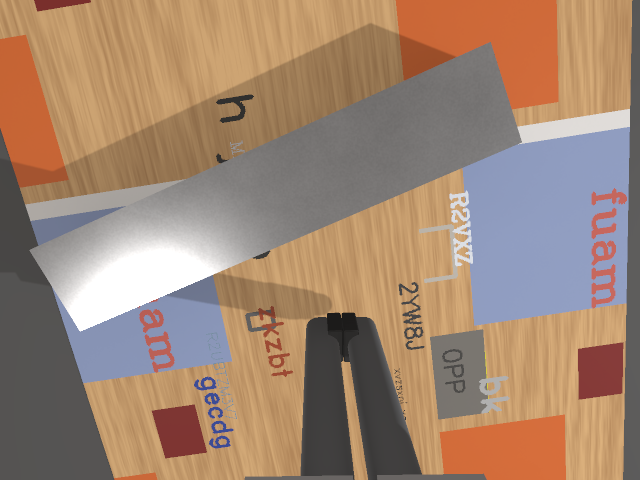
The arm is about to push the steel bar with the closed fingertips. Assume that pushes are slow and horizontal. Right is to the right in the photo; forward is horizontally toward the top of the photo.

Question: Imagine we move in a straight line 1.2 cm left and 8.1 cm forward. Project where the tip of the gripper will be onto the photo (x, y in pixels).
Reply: [309, 110]

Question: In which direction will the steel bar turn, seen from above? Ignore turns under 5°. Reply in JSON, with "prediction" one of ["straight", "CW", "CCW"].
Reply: {"prediction": "CCW"}
